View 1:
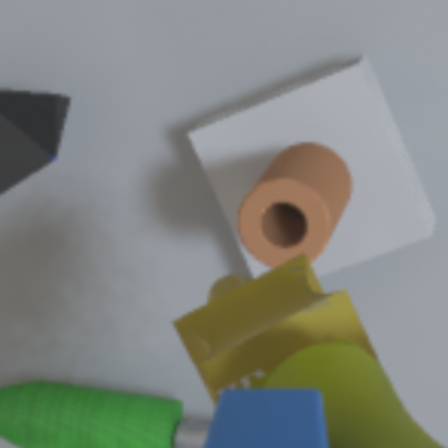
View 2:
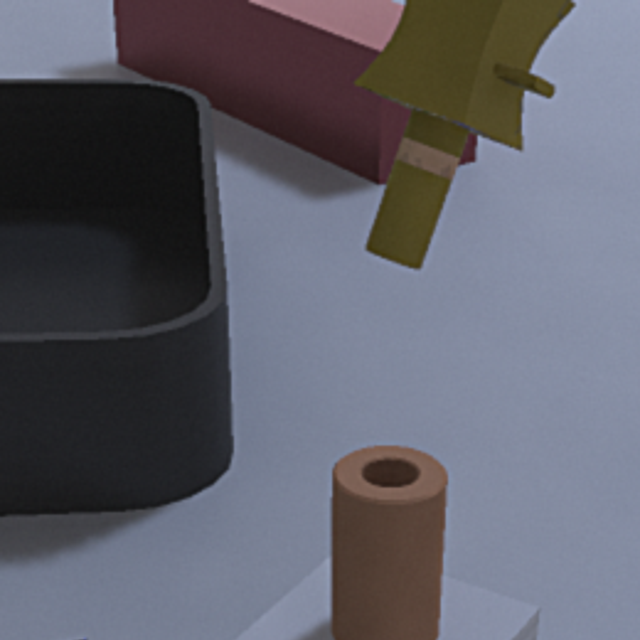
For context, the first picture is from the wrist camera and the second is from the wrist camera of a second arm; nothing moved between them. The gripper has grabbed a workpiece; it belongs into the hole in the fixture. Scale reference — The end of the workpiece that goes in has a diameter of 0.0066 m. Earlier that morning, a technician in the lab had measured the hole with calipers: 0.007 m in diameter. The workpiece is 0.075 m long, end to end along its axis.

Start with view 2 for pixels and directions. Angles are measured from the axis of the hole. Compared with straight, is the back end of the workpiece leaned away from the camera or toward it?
Away from the camera
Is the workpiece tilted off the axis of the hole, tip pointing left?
yes
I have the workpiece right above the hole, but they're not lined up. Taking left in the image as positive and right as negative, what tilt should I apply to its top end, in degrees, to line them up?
17.9°
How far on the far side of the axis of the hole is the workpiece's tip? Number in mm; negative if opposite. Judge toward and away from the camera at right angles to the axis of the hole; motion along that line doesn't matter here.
-2.3
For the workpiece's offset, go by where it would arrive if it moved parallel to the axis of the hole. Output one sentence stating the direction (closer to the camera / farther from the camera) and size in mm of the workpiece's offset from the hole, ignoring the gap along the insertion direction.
The workpiece is 2.3 mm closer to the camera.
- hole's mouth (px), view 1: (283, 225)
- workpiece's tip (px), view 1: (231, 297)
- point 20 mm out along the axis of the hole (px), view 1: (256, 267)
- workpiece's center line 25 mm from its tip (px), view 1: (281, 356)
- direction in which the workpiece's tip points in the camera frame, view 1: [-0.24, -0.24, 0.94]
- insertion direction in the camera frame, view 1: [0.19, -0.30, 0.93]
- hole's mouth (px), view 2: (390, 471)
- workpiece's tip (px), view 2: (392, 259)
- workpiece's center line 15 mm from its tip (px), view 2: (439, 124)
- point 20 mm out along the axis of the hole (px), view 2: (394, 319)
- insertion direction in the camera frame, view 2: [-0.04, 0.81, 0.58]
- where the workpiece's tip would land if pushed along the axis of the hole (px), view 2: (386, 481)
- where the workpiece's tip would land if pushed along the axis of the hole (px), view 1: (271, 235)
